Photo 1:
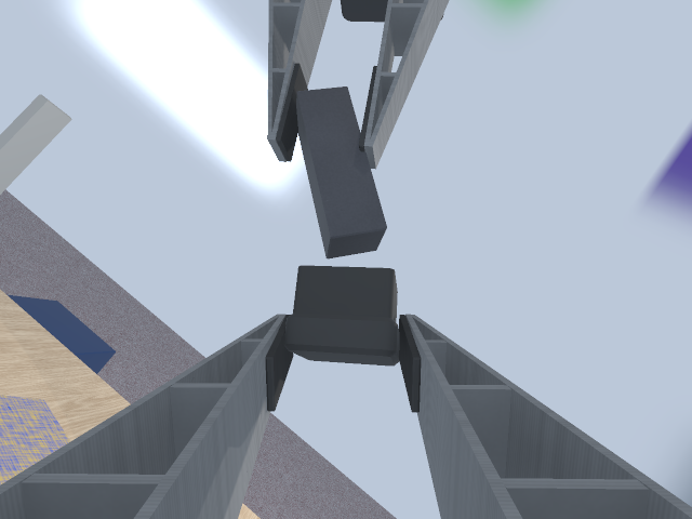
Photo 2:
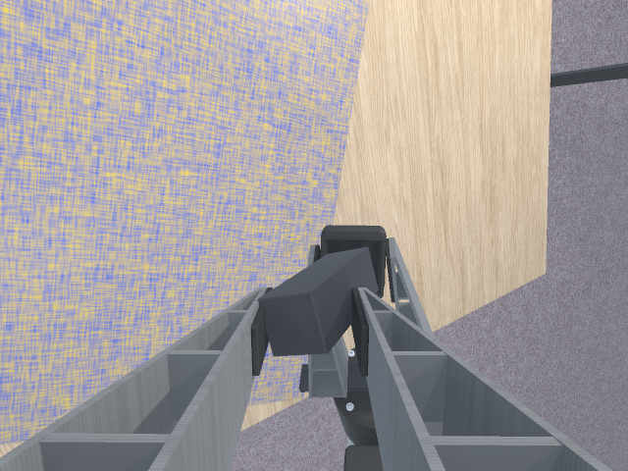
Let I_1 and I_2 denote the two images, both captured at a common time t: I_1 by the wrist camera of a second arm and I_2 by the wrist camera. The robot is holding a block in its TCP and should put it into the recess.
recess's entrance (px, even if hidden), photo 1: (351, 280)
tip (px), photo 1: (355, 245)
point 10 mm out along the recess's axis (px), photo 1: (353, 250)
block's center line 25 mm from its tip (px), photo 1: (339, 179)
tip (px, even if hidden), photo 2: (352, 271)
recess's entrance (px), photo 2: (352, 268)
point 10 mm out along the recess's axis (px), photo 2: (352, 274)
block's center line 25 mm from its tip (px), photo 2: (330, 290)
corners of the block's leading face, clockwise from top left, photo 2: (329, 254), (367, 247), (377, 288), (338, 293)
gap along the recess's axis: 12.5 mm
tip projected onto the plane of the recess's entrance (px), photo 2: (353, 263)
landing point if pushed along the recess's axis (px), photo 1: (352, 282)
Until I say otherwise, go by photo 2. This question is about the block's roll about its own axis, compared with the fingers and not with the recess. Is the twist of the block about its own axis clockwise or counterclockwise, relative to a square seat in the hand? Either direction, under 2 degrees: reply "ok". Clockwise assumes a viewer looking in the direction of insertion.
counterclockwise
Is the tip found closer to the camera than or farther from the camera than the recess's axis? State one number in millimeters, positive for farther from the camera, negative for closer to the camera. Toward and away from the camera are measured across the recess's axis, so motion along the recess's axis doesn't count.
-2.1
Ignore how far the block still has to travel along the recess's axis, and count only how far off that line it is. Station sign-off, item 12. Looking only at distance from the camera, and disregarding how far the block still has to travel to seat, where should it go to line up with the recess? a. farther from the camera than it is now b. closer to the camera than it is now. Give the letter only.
a
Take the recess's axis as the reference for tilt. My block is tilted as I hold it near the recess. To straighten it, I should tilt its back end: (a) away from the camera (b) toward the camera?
b
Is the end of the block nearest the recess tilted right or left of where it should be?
right
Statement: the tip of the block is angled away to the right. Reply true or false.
true
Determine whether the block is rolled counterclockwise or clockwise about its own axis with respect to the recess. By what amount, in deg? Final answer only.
15 degrees counterclockwise
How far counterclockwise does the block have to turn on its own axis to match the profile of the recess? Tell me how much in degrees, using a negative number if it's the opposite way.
-15
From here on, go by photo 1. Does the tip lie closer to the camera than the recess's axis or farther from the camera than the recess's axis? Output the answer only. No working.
farther
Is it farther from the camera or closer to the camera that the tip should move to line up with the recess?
closer
